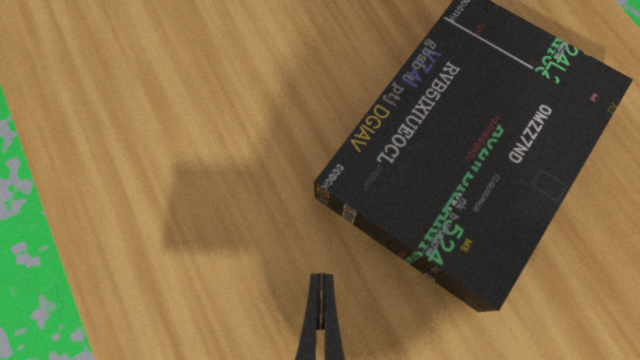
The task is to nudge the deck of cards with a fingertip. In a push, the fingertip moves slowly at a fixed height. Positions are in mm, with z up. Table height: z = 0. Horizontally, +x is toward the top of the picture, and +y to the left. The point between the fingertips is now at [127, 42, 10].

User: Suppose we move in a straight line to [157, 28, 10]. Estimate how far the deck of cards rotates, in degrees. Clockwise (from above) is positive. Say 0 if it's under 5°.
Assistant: 7
